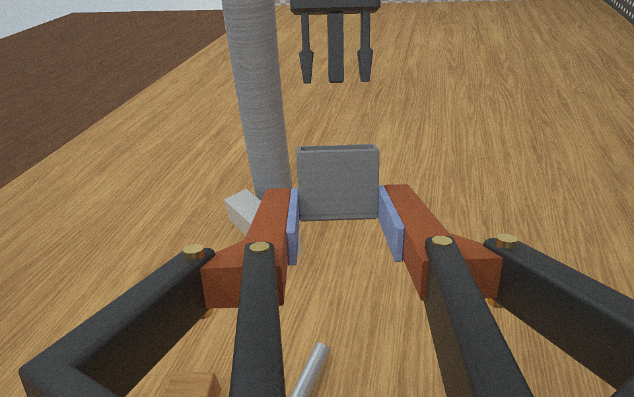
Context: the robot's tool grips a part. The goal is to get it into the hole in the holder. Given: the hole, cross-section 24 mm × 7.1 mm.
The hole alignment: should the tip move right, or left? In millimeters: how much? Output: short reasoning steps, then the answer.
Tip at (336, 82), hole at (337, 147)
Gap along the axis ≈ 20.7 mm
Pushed straight in, it lands at (337, 146)
Its miss has a component of 0.0 px left
Scale that way ≈ 2.99 px/mm
Offset = 0.0 / 2.99 = 0.0 mm
So: 0.0 mm
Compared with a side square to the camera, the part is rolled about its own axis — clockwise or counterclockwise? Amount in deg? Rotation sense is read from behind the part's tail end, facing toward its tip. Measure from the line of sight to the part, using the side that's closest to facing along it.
3° counterclockwise
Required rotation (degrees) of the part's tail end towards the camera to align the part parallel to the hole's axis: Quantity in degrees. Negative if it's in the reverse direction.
0
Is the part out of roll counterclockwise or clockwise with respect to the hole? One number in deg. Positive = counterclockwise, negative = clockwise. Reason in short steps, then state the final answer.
Across its tip, its midline runs from (303, 83) to (368, 81)
Matched to the hole, that would run from (303, 83) to (368, 81)
So it's rolled about 0°
So: 0
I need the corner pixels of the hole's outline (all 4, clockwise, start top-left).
(301, 146), (371, 144), (374, 148), (300, 150)
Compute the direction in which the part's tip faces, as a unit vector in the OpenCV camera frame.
[0.03, 0.95, 0.31]
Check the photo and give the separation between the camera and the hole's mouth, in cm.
13.7 cm
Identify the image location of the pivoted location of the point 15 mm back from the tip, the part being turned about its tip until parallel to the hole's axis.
(335, 32)
